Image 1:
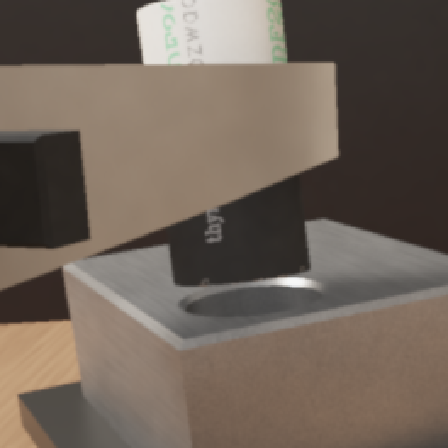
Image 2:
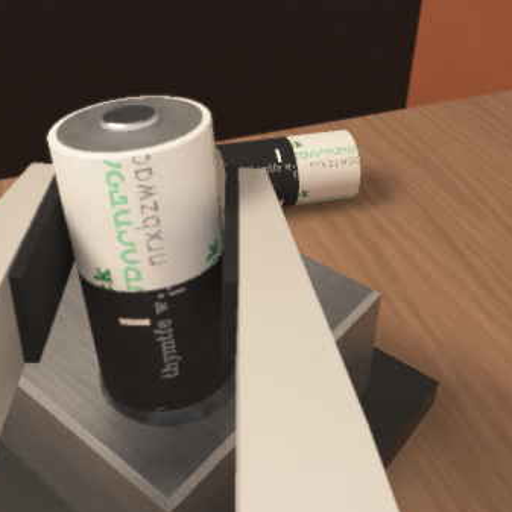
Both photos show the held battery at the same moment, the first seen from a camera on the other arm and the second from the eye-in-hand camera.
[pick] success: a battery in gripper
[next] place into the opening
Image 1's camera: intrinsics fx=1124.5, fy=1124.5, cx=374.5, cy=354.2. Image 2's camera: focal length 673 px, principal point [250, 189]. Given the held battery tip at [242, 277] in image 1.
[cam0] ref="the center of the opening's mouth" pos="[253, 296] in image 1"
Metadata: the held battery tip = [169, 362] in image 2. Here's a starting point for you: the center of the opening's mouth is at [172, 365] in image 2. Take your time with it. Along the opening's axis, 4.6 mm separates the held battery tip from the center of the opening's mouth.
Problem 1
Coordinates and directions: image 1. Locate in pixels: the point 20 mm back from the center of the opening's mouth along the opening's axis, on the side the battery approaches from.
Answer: [242, 193]
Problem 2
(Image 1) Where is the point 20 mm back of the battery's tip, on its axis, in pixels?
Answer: [229, 171]
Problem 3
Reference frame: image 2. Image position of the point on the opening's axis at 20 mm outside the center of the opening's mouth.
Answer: [166, 291]
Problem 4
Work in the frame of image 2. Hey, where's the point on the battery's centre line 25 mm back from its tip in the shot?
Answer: [151, 254]
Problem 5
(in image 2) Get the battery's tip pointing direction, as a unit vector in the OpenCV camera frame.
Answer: [0.07, 0.89, 0.45]
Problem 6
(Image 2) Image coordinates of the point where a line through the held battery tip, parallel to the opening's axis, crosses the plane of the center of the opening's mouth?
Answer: [171, 378]
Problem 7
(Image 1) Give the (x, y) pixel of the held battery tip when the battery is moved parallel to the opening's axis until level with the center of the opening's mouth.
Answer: [245, 301]
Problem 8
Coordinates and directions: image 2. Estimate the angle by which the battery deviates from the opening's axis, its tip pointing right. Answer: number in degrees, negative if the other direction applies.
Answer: 3
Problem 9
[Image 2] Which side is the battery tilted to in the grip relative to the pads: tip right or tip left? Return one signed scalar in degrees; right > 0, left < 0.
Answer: 6
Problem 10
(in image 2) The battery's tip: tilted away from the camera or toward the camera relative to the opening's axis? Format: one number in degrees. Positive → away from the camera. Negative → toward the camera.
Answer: -7
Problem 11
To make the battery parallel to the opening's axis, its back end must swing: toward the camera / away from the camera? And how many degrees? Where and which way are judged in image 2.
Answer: 7 degrees toward
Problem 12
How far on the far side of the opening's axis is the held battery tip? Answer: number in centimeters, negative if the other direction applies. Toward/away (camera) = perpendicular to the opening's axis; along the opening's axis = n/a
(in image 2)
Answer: -0.34
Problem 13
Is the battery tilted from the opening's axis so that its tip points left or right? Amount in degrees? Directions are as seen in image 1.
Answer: 1 degree right
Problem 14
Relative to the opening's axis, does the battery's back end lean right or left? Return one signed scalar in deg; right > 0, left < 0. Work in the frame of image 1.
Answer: -1
